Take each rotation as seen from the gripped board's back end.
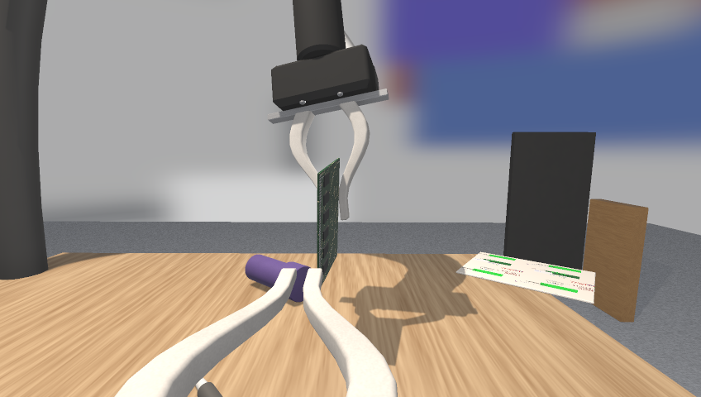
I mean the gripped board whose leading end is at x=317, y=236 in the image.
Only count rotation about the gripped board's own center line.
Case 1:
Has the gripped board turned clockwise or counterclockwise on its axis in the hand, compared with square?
counterclockwise
